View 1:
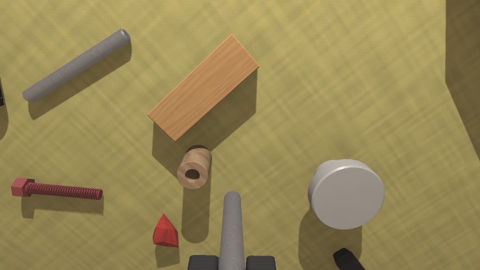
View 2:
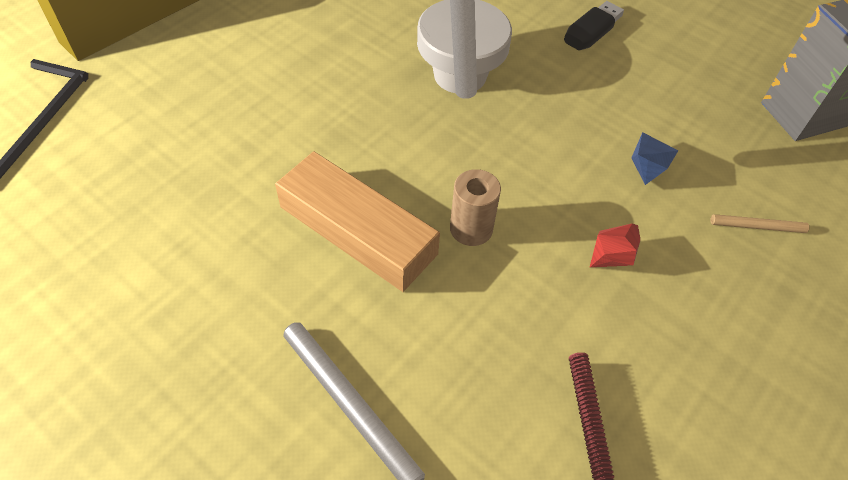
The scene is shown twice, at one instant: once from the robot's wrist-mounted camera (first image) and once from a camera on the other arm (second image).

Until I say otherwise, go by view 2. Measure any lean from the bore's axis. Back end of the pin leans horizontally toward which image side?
Left
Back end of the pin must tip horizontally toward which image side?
Right
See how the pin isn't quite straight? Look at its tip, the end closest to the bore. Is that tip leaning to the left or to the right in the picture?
Right
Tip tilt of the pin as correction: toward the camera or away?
As correction, the tip should be tilted 2° toward the camera.
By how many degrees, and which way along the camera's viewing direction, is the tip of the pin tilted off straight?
2° away from the camera
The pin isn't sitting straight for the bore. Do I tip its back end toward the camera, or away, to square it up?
Away
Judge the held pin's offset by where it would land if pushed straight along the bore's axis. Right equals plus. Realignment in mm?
9 mm
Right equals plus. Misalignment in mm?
-9 mm
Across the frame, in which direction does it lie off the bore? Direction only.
left
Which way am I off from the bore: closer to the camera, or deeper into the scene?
Deeper into the scene.
